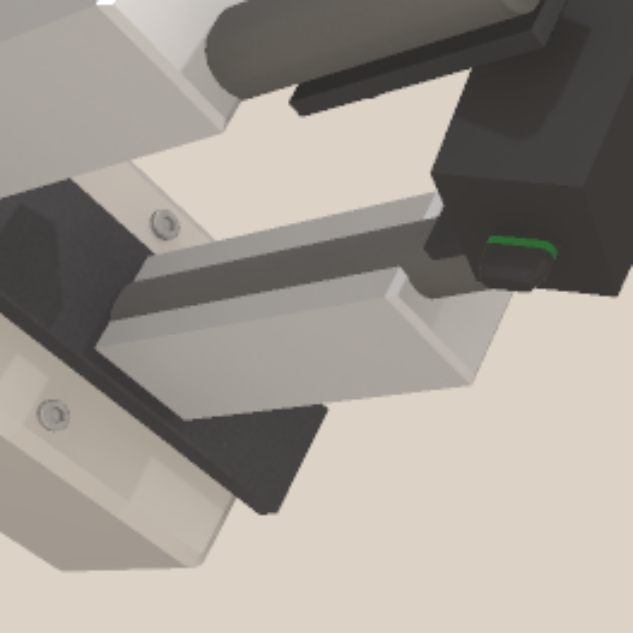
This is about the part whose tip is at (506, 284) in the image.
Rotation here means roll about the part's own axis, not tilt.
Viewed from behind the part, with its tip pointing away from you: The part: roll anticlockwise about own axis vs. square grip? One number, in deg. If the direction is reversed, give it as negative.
22

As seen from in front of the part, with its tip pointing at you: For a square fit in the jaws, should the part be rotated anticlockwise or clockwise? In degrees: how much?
anticlockwise, 22°

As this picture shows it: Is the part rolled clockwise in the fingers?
yes

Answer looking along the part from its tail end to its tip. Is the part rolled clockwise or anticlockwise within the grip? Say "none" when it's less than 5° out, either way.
anticlockwise
